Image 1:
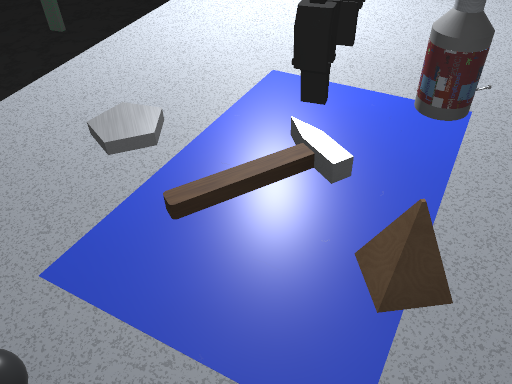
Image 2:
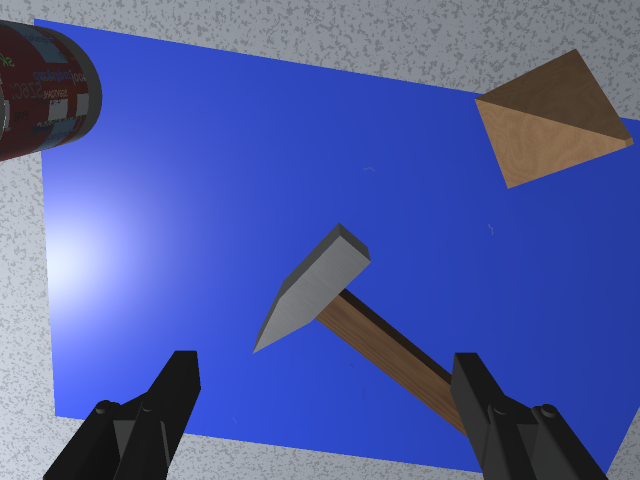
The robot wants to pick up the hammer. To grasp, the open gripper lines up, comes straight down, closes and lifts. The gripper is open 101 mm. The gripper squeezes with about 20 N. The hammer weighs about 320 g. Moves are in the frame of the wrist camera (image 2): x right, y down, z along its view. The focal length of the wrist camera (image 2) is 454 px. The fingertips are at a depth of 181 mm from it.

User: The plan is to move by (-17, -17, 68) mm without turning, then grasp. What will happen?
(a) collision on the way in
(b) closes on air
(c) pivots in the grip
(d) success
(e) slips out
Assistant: b

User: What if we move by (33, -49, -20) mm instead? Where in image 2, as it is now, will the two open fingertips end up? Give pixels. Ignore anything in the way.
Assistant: (277, 250) and (562, 251)

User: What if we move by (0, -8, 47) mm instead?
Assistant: (223, 328) and (424, 329)
